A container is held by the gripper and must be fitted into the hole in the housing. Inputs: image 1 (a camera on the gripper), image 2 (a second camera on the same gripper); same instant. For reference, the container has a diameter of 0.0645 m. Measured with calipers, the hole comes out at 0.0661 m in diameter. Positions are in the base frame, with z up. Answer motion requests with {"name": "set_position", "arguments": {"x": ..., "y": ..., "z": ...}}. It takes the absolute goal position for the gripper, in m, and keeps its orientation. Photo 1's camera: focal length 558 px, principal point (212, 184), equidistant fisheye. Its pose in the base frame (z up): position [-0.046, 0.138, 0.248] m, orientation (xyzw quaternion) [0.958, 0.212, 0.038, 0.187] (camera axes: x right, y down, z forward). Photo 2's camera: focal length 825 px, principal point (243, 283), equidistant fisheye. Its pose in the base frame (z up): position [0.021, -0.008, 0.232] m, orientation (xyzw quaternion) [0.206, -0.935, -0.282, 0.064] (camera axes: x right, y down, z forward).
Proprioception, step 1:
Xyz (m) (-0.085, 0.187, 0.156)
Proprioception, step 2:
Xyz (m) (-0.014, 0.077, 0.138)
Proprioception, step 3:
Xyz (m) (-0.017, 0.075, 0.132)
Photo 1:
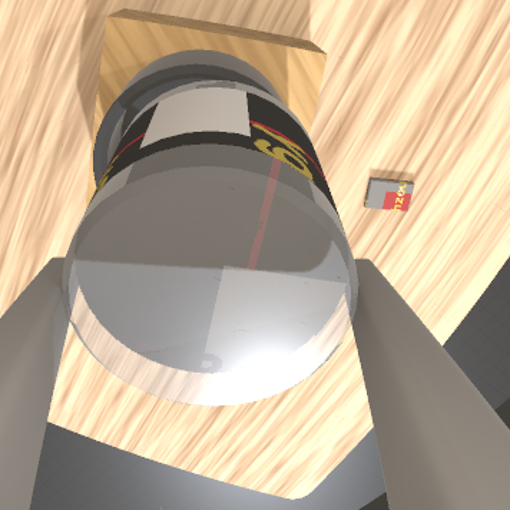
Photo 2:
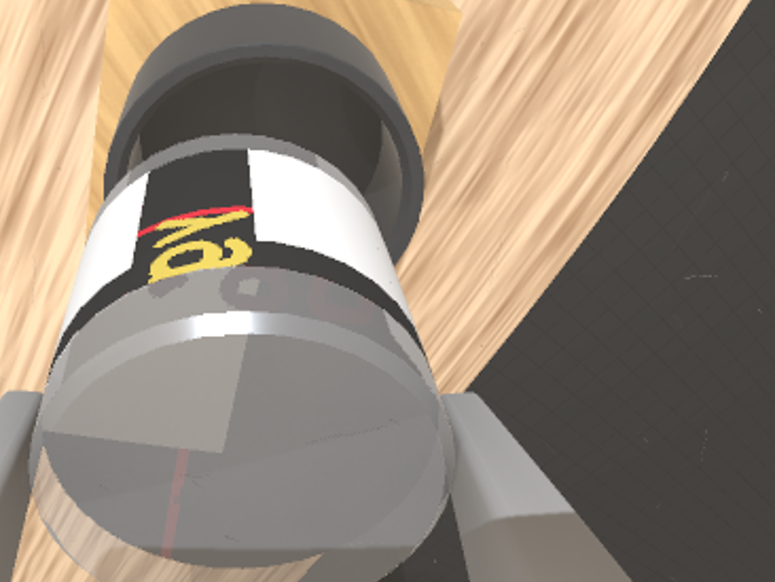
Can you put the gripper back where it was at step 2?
{"name": "set_position", "arguments": {"x": -0.014, "y": 0.077, "z": 0.138}}
